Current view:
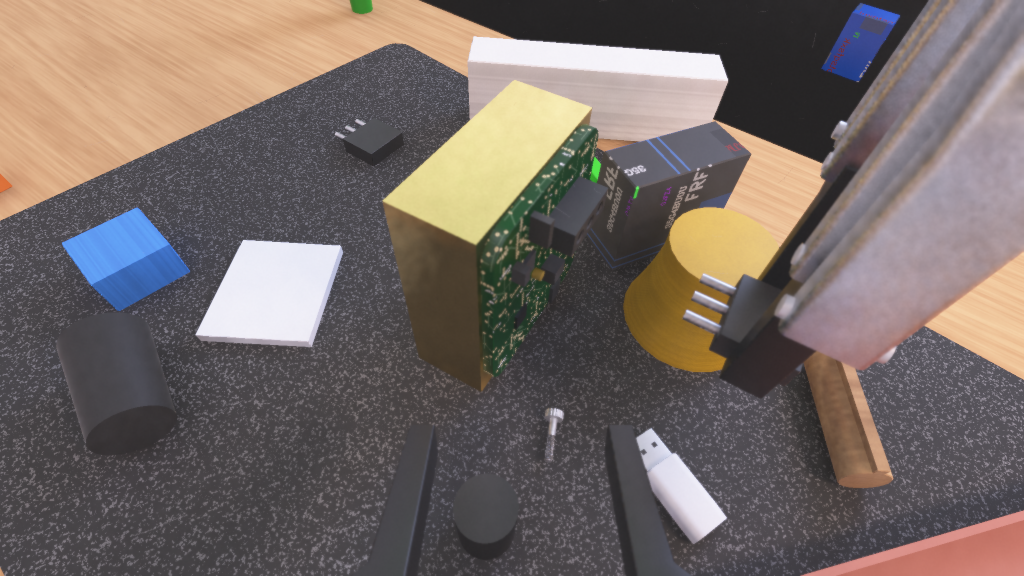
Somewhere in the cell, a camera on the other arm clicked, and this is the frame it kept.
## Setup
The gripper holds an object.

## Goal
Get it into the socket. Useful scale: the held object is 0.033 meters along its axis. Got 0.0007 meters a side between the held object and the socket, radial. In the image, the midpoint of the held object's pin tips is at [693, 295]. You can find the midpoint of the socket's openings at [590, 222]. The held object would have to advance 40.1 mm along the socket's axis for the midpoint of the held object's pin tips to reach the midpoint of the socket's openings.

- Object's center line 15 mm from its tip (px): [741, 317]
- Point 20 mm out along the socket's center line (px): [645, 245]
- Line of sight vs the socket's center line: 79 degrees
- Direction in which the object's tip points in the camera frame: [-0.86, -0.43, 0.25]
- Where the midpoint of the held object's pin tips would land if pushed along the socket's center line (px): [573, 242]
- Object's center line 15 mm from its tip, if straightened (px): [742, 317]

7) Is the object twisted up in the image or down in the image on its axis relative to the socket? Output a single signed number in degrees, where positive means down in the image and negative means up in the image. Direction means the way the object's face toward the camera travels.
0

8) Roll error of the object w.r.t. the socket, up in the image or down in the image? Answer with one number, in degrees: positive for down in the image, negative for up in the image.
0

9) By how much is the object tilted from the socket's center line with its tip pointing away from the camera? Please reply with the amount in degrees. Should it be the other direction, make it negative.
0

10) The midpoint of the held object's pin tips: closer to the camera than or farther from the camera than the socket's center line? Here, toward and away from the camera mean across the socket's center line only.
Closer

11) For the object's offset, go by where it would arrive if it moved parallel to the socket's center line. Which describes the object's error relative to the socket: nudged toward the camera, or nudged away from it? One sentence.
It's nudged toward the camera.

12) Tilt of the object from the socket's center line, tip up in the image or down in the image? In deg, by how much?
Up, 1 degree

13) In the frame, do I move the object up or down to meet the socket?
up

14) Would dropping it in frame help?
No
